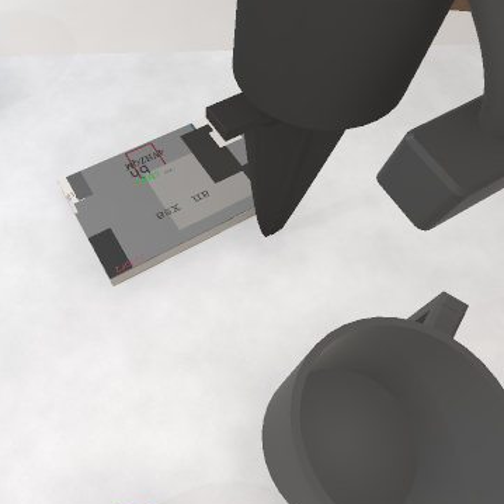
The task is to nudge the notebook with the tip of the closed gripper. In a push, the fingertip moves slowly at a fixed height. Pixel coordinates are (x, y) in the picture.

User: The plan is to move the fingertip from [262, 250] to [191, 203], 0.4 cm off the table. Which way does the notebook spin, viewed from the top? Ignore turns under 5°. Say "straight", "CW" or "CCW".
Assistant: straight
